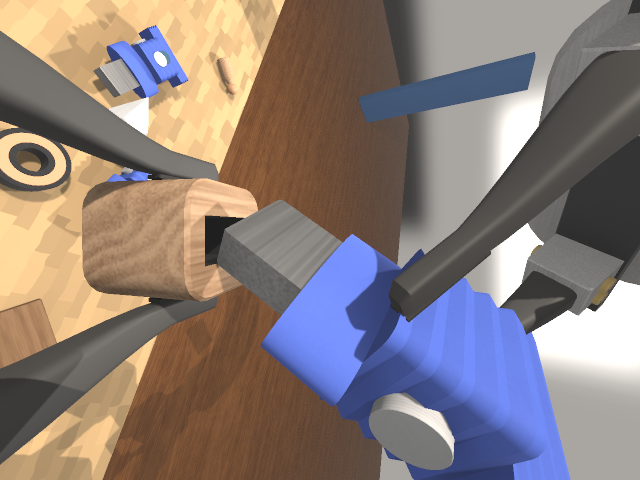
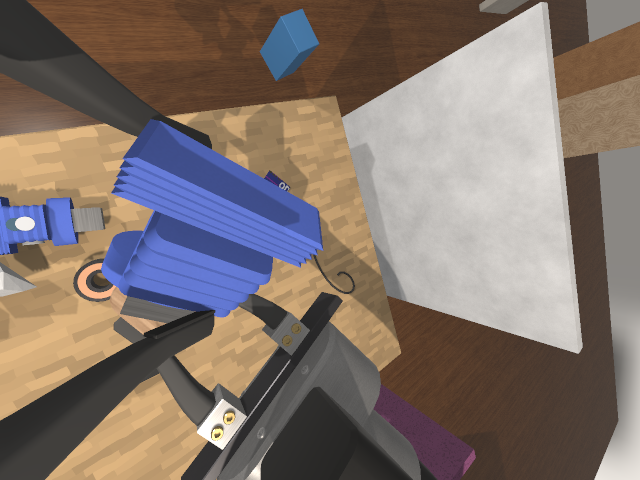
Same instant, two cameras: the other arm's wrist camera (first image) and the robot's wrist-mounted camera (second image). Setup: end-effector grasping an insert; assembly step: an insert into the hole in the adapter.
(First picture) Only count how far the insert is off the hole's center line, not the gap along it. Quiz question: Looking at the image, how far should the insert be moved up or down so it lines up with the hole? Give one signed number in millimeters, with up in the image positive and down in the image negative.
-3 mm
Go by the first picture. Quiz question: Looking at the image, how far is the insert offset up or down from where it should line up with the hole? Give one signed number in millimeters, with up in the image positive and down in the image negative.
+3 mm
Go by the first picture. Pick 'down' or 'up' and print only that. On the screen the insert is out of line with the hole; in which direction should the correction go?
down
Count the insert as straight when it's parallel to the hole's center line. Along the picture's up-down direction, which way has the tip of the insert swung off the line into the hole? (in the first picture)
Upward
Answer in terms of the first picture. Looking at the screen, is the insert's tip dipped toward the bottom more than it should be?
No
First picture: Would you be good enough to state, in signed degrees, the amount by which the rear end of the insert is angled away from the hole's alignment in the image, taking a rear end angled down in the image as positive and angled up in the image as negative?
+34°
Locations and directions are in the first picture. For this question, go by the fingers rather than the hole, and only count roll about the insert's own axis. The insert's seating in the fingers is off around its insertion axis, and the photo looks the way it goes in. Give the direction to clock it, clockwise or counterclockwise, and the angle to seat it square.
counterclockwise, 29°
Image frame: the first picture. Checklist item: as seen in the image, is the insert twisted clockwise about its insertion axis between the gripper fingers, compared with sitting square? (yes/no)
Yes
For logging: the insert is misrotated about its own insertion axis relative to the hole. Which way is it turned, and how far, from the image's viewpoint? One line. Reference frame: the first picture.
counterclockwise 28 degrees
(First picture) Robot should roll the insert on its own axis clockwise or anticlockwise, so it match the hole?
clockwise
